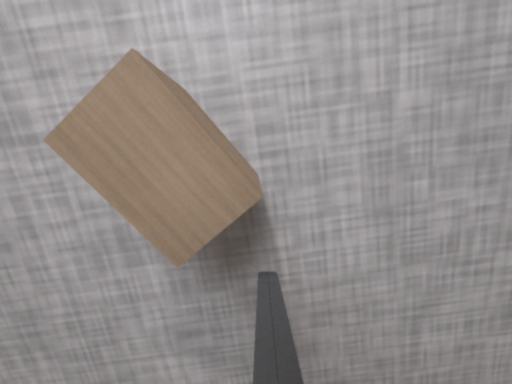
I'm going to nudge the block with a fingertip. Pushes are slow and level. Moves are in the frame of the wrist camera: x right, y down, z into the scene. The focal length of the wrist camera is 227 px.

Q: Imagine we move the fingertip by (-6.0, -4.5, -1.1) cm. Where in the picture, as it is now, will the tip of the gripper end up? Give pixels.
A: (160, 201)

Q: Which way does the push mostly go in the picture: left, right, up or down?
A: left

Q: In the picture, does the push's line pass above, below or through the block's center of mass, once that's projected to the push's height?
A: Below it

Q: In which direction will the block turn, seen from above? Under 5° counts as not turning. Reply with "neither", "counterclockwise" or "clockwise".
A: clockwise

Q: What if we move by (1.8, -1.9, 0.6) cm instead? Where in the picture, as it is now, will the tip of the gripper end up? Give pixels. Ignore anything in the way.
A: (295, 241)
